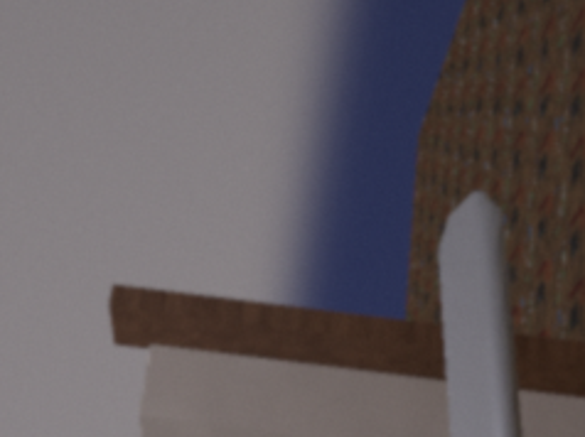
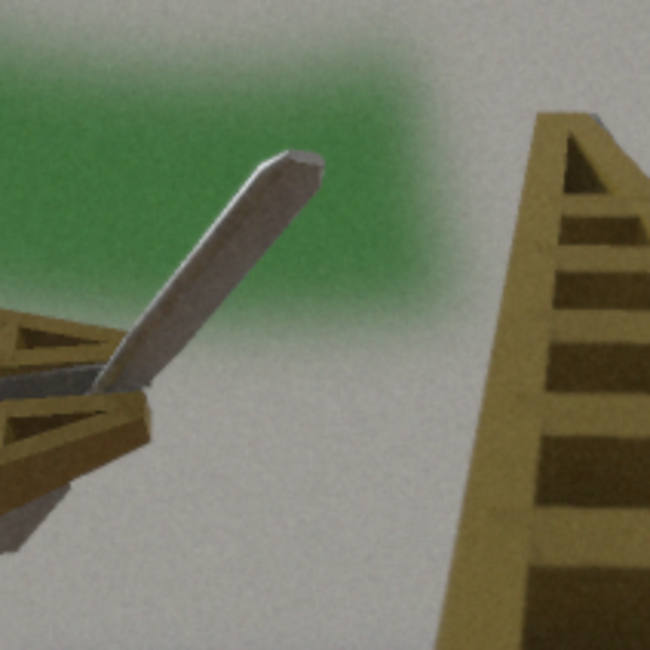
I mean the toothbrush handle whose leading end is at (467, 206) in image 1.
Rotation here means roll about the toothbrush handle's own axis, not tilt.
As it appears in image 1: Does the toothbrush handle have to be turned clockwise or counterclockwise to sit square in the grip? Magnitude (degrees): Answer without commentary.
Counterclockwise, 19°
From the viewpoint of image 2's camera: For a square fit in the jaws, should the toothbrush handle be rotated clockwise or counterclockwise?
Clockwise
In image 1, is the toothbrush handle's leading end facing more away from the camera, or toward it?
Away
